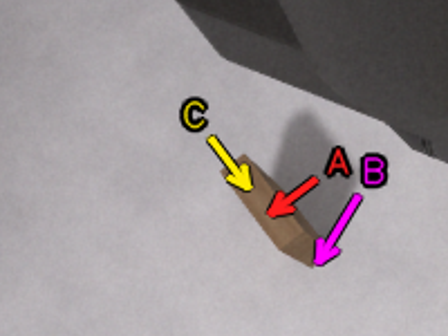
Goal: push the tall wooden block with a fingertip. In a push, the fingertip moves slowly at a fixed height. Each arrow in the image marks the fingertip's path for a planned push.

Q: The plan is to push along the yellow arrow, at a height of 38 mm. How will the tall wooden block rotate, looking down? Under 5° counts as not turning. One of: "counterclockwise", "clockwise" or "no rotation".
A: no rotation
